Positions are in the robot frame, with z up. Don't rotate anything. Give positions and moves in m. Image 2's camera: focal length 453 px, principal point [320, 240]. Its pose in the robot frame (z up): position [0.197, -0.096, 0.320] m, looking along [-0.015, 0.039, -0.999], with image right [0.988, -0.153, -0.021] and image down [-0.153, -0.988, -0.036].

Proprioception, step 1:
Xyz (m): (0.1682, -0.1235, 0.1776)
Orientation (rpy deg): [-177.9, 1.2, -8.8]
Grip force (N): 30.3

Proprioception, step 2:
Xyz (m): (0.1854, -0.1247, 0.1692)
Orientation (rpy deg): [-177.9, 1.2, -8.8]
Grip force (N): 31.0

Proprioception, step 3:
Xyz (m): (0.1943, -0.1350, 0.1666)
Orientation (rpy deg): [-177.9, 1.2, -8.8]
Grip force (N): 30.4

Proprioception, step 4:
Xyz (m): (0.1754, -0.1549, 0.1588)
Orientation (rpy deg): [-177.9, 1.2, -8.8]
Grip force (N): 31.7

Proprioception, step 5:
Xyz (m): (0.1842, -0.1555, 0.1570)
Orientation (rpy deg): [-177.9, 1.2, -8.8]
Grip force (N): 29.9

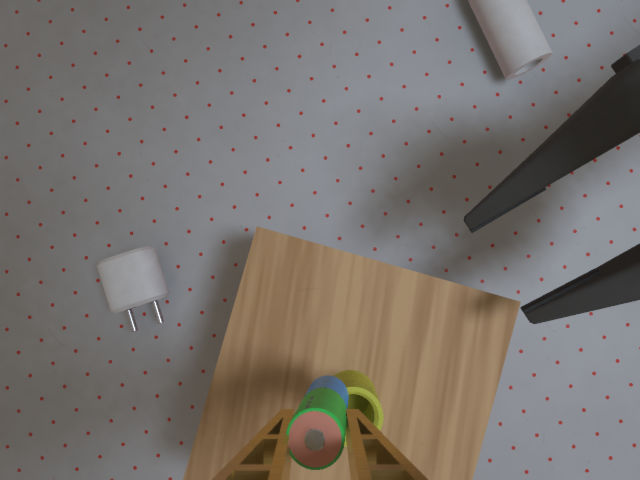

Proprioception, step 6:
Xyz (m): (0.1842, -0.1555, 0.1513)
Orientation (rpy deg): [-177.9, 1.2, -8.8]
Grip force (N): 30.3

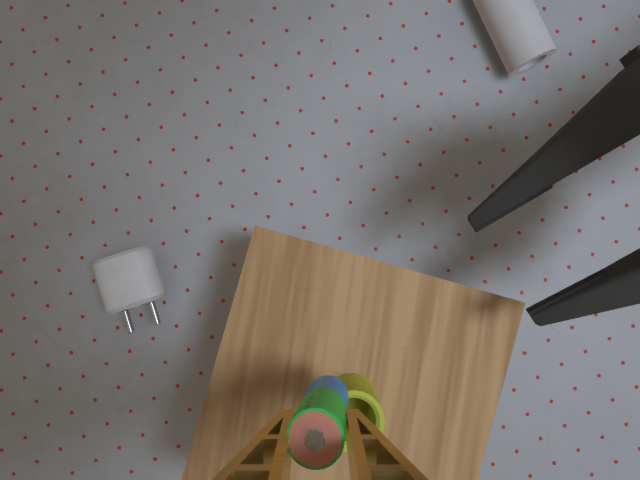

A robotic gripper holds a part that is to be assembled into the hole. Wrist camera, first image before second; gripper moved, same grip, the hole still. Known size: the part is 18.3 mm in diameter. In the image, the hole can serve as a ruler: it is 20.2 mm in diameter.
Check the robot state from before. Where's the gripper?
(0.1842, -0.1555, 0.1513)
